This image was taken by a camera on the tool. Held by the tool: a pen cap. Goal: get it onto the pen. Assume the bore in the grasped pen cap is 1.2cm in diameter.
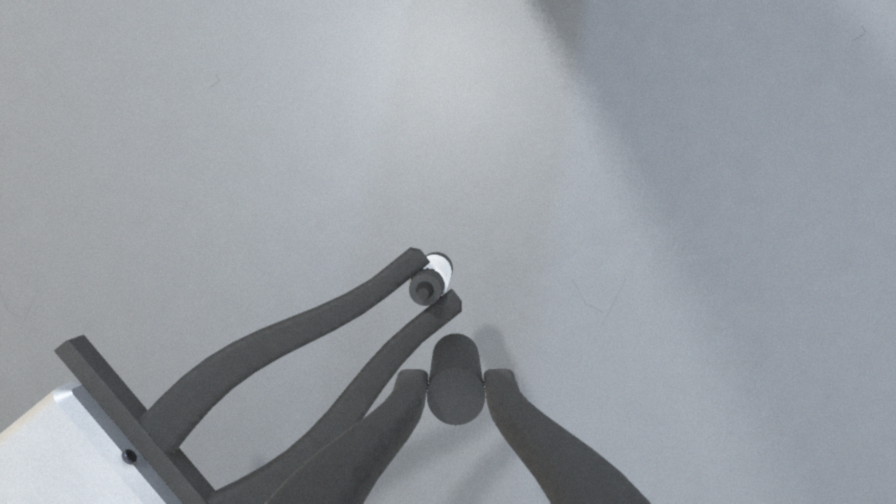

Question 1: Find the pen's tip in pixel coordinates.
(423, 293)
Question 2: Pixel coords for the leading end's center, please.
(455, 356)
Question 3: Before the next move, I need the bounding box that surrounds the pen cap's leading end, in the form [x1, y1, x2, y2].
[432, 333, 479, 378]
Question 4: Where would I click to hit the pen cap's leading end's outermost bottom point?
(455, 378)
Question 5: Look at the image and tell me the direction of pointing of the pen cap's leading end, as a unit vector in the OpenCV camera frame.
[0.01, -0.08, 1.00]
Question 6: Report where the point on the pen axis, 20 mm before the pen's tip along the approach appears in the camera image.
(416, 306)
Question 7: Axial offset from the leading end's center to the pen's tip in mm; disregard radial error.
Unclear when looking along the axis: roughly 0 to 7 mm. A look from the side would settle it.
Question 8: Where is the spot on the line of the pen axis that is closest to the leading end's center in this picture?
(422, 294)
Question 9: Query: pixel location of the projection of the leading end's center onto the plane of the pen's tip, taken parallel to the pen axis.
(455, 355)
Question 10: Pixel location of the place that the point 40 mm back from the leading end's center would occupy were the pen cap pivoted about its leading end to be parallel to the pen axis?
(449, 398)
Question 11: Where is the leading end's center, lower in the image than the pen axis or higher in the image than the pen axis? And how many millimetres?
Lower, 18.8 mm
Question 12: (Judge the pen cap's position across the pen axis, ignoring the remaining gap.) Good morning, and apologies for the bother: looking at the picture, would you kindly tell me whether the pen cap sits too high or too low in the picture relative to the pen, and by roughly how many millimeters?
Too low, by 18.8 mm
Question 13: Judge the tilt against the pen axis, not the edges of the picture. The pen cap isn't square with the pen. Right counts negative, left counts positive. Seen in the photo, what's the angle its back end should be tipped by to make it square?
2.3°
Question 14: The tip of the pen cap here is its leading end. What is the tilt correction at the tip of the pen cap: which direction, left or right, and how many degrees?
Right, 2.3°
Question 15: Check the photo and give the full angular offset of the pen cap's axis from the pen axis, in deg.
2.6°
